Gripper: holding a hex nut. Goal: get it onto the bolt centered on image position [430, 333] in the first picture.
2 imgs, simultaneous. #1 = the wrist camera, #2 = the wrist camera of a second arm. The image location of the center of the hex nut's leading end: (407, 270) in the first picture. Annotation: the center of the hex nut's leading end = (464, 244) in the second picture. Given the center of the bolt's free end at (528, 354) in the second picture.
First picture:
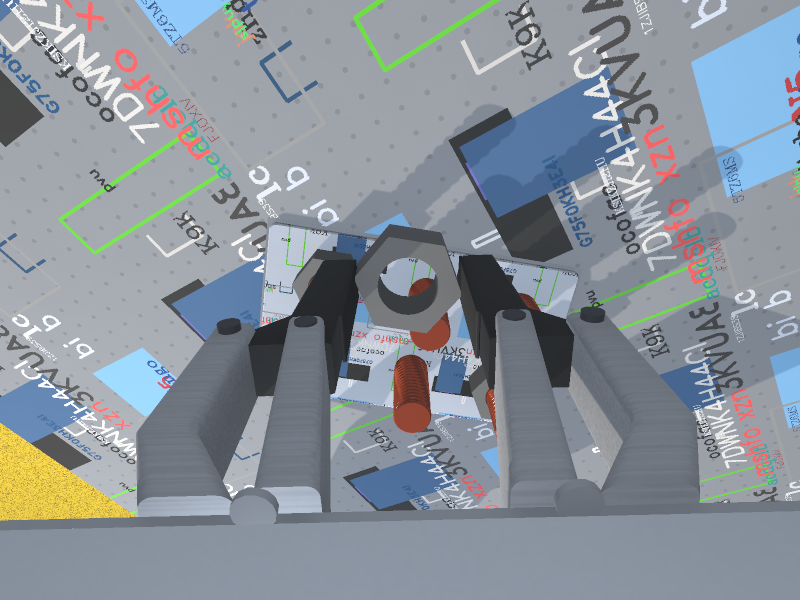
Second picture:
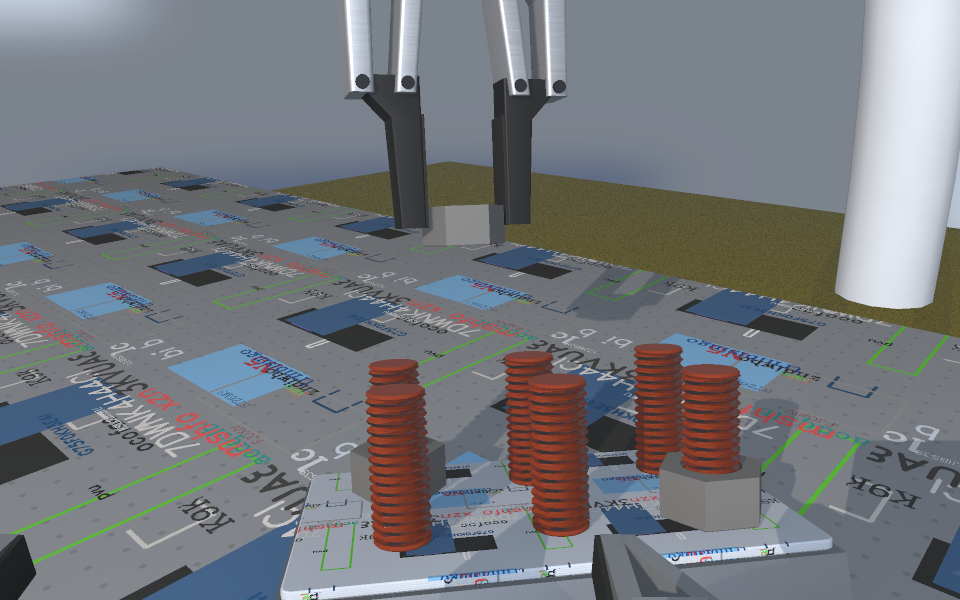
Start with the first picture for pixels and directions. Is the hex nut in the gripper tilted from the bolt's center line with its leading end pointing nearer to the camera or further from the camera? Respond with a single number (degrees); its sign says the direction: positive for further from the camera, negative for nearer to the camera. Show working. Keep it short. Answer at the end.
Leading end at (407, 270)
10 mm back along its center line: (408, 282)
If it were straight, that would be at (408, 282)
The difference has a component of 0.0 px nearer to the camera
At about 3.41 px/mm, that's 0.0 / 3.41 = 0.0 mm
Its back end leans asin(0.0 / 10) = 0° that way
So: 0
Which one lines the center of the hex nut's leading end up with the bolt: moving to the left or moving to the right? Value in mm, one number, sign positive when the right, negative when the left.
5.7
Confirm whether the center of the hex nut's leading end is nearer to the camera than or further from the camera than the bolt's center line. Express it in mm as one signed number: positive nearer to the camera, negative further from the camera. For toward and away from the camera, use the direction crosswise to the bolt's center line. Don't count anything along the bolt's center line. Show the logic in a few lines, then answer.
The first picture: leading end at (407, 270), bolt at (430, 333)
The second picture: leading end at (464, 244), bolt at (528, 354)
Let g be the gap along the axis, d the offset away from the first picture's camera, and s the offset to the right in the first picture
s ≈ -5.7 mm
In the first picture it looks -19.0 mm out along the axis: 0.44 g + 0.9 d + 0.03 s = -19.0
In the second picture it looks 39.8 mm out along the axis: 0.98 g - 0.16 d + 0.08 s = 39.8
Solving: g = 34.9 mm, d = -38.0 mm
So: 38.0
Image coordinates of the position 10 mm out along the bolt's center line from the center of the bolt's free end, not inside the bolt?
(431, 345)
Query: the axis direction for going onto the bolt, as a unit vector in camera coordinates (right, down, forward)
[0.01, -0.39, 0.92]
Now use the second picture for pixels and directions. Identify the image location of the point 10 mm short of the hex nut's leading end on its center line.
(463, 216)
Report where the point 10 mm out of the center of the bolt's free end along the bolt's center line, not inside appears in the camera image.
(527, 323)
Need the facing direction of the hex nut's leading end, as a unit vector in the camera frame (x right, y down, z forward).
[0.04, 0.99, 0.10]
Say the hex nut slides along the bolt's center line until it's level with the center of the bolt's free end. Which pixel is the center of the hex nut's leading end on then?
(468, 341)
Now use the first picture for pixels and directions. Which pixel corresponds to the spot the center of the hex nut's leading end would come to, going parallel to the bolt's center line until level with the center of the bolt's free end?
(406, 237)
